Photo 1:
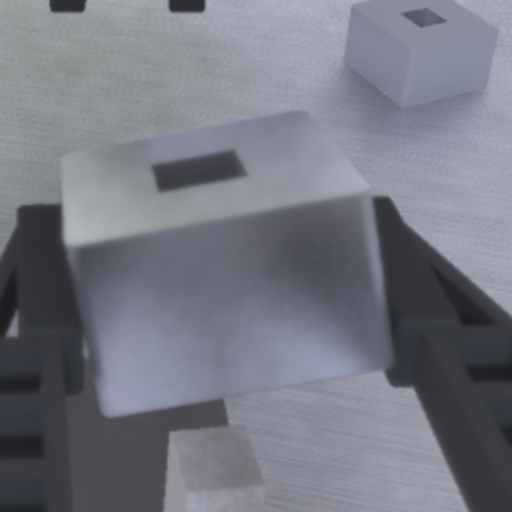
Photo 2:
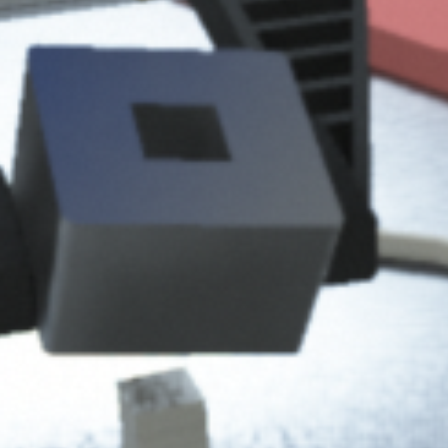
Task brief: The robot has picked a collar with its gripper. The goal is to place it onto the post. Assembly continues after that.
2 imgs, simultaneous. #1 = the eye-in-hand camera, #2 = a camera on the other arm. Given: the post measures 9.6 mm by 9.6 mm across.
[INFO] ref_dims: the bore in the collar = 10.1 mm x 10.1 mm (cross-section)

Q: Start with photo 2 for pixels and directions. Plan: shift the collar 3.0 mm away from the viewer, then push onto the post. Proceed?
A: No. Tilt the collar's rear end 13° to the left and 16° away from the viewer, pivoting on its leading end. Twist it 6° anticlockwise, as seen from its rear end. Then make that move, and push it straight on.
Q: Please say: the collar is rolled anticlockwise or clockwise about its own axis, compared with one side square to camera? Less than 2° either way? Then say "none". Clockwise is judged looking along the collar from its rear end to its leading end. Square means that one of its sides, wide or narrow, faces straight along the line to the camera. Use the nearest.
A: Anticlockwise
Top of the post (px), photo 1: (216, 457)
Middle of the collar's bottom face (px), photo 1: (226, 328)
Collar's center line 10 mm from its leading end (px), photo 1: (212, 250)
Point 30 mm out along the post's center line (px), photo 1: (236, 270)
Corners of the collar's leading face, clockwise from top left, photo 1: (90, 296), (327, 253), (399, 369), (101, 421)
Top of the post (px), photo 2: (160, 388)
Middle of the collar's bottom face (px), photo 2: (151, 266)
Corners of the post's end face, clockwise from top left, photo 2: (113, 379), (184, 364), (207, 398), (134, 414)
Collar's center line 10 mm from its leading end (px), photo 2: (165, 201)
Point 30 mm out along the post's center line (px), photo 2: (141, 168)
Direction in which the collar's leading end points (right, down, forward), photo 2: [-0.15, 0.62, 0.77]
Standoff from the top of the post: 18.6 mm
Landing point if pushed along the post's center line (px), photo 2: (162, 400)
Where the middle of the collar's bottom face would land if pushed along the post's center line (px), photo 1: (214, 439)
